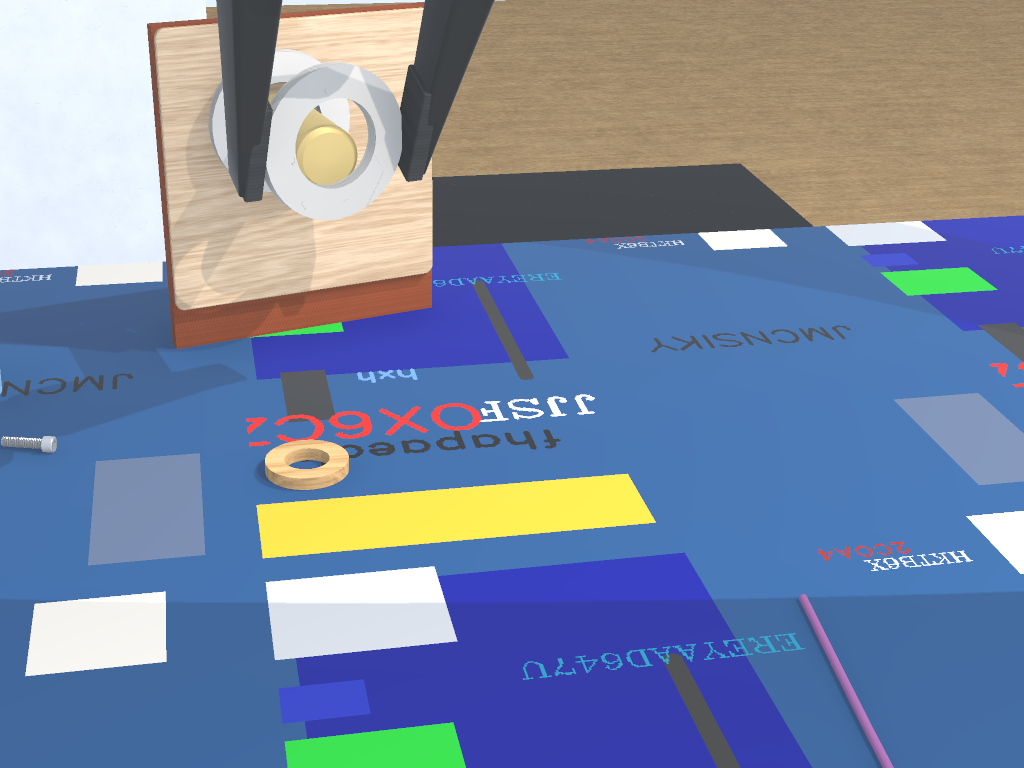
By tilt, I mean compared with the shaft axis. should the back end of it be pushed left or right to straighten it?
left

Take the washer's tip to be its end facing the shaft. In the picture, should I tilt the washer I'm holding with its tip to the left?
No

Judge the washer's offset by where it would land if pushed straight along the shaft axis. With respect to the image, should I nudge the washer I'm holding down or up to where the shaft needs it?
down

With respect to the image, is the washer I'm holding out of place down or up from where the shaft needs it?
up

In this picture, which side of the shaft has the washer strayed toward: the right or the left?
It has strayed toward the left.

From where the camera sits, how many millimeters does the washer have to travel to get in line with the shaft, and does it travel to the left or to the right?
2.2 mm, to the right

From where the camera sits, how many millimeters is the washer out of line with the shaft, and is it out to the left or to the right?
2.2 mm, to the left
